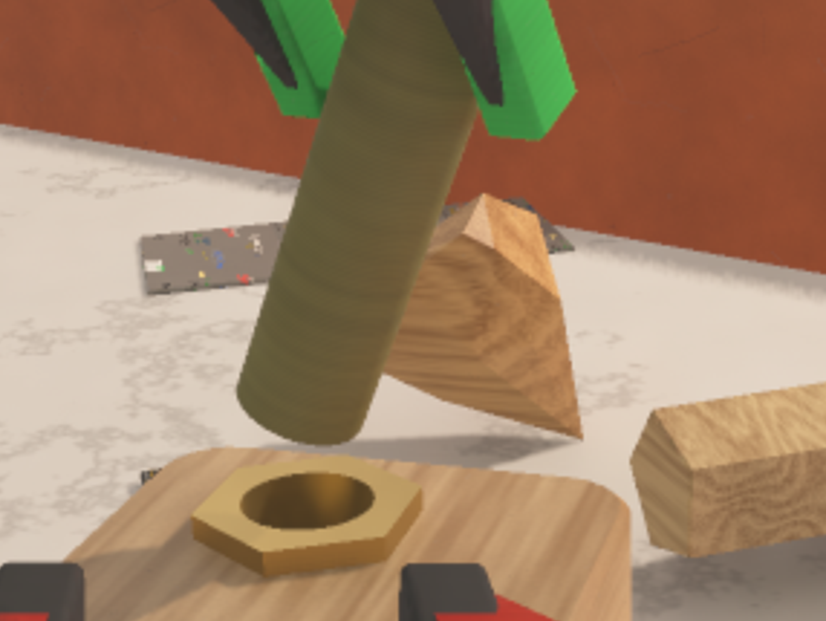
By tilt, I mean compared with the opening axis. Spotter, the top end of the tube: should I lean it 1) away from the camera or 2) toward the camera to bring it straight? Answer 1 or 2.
1
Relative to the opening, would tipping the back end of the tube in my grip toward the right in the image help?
No
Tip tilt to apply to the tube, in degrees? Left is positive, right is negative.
-19°
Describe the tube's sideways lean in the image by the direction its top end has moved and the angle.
Right, 19°
